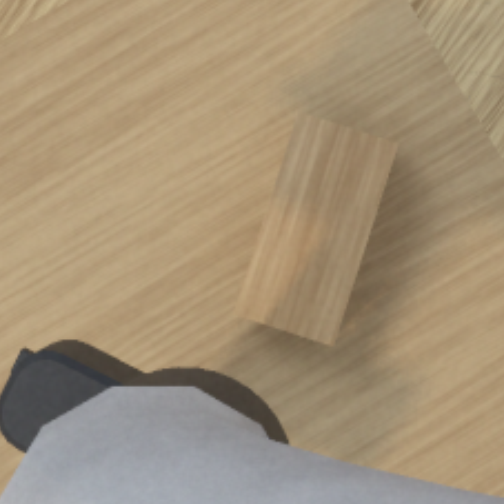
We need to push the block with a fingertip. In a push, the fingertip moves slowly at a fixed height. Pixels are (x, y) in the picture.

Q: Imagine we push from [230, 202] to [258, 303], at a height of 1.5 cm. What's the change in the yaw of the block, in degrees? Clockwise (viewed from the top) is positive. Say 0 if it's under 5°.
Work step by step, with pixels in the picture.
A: In the picture, it goes mostly down.
The center of mass is at [316, 227].
The push's line passes left of the center of mass.
Pushing down, left of the center of mass, turns it counterclockwise.
Answer: -16
